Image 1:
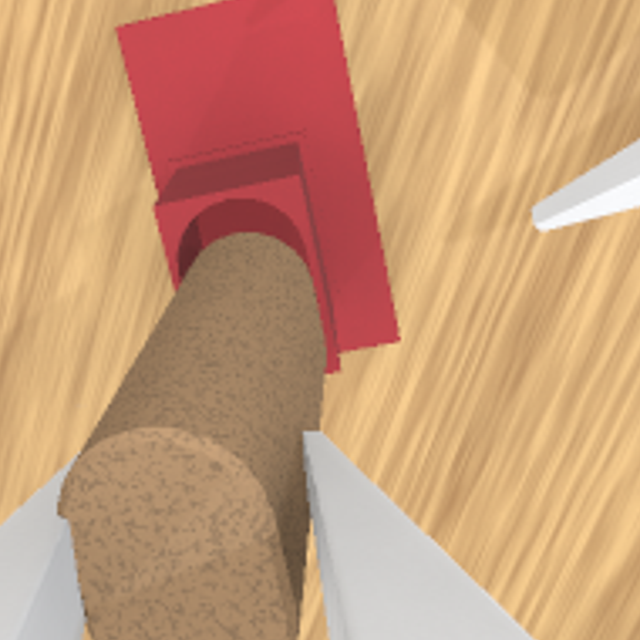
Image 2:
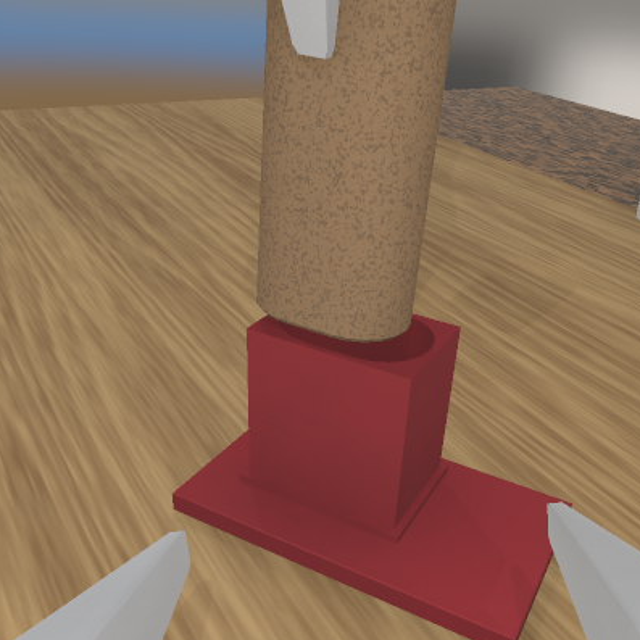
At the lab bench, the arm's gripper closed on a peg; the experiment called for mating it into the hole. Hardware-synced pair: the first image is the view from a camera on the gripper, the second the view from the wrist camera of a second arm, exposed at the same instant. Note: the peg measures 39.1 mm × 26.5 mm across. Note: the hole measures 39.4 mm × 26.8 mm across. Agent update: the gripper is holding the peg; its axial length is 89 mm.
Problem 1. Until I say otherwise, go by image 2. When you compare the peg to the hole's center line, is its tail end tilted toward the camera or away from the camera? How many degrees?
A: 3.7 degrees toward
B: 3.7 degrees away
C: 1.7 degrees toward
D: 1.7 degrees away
B

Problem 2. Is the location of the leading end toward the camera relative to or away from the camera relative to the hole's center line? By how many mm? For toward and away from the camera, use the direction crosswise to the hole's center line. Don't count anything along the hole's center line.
away, 2.6 mm

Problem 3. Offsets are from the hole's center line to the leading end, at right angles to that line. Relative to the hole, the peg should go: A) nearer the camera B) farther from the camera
A

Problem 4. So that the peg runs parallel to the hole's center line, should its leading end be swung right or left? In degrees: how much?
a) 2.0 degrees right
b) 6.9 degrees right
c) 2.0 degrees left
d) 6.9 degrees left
a

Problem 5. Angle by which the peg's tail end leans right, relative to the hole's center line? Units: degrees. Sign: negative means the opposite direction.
2.0

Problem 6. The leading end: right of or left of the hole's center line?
left

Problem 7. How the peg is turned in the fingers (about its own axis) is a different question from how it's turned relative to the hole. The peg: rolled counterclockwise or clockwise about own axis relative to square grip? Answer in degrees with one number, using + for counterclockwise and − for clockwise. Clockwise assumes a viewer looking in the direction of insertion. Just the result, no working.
7.7

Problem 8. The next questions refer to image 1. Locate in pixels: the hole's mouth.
[248, 290]

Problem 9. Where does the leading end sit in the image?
[256, 321]

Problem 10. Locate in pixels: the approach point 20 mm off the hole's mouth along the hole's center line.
[243, 322]

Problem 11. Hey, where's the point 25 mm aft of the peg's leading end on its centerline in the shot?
[241, 368]

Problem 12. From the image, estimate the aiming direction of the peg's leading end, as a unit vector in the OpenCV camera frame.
[0.16, -0.29, 0.94]

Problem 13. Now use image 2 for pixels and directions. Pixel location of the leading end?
[332, 314]

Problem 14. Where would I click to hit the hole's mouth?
[356, 327]

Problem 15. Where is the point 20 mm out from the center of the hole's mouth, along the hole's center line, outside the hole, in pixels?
[361, 249]

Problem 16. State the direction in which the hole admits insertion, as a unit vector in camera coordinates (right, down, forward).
[-0.07, 0.85, 0.52]

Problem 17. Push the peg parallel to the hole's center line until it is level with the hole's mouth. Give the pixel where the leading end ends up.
[332, 321]

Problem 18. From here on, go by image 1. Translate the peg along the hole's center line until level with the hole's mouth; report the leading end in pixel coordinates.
[256, 318]
